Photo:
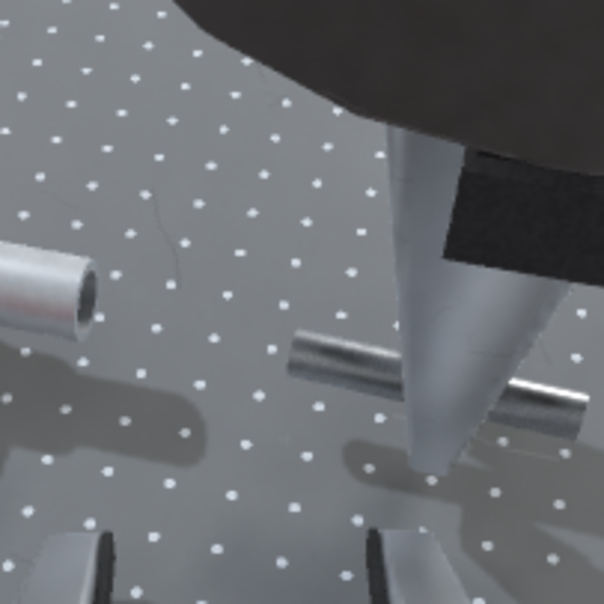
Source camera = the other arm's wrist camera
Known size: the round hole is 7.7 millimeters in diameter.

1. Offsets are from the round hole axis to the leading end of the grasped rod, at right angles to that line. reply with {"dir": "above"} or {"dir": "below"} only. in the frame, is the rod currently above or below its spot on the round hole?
{"dir": "below"}
